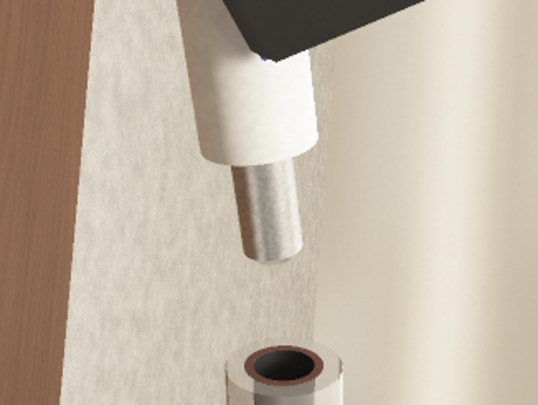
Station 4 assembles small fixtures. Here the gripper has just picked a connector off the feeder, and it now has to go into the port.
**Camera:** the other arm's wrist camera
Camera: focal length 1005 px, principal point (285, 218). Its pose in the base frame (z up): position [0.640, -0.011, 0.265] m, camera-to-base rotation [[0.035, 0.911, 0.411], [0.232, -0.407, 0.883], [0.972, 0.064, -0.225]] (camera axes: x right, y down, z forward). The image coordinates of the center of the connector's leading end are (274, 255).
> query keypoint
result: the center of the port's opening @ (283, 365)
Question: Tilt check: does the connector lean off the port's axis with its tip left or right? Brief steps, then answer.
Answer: Tip at (274, 255)
20 mm back along its center line: (245, 42)
If it were straight, that would be at (271, 38)
The difference has a component of 26.1 px left
At about 11.86 px/mm, that's 26.1 / 11.86 = 2.2 mm
Its rear end leans asin(2.2 / 20) = 6° that way, so its tip points right
Answer: Right
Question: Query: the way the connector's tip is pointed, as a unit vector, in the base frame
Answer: [1.00, 0.02, 0.08]
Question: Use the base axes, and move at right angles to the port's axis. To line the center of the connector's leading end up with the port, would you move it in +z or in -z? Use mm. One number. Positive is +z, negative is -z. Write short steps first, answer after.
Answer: Move right ≈ 0.8 mm, along [0.03, 0.24, 0.97]
Move away from the camera ≈ -1.2 mm, along [0.05, 0.97, -0.24]
z: 0.8 × 0.97 + -1.2 × -0.24 = 1.1 mm
Answer: 1.1
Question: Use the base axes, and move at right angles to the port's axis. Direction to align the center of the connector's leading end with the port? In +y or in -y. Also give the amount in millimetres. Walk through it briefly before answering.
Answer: Move right ≈ 0.8 mm, along [0.03, 0.24, 0.97]
Move away from the camera ≈ -1.2 mm, along [0.05, 0.97, -0.24]
y: 0.8 × 0.24 + -1.2 × 0.97 = -1.0 mm
Answer: -y, 1.0 mm
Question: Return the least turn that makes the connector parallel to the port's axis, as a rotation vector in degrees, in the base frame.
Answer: [0, 6, -4]
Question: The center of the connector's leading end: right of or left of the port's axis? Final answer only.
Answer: Left
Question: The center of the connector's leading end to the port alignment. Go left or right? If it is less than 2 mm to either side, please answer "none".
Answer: none
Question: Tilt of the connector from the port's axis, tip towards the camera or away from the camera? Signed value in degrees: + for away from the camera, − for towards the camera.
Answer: 3
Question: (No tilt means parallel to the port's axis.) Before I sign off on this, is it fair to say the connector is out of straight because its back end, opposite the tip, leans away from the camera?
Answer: No
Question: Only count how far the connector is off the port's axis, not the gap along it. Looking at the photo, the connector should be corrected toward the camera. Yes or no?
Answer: Yes
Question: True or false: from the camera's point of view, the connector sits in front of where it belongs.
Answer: False
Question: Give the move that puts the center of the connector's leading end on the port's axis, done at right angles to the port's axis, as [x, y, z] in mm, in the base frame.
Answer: [0.0, -1.0, 1.1]
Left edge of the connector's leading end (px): (253, 257)
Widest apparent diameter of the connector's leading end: 42 px
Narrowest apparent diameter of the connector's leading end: 18 px
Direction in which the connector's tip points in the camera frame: [0.12, 0.91, 0.41]
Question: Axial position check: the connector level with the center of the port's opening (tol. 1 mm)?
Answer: No
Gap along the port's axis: 10.8 mm
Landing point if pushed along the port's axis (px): (275, 359)
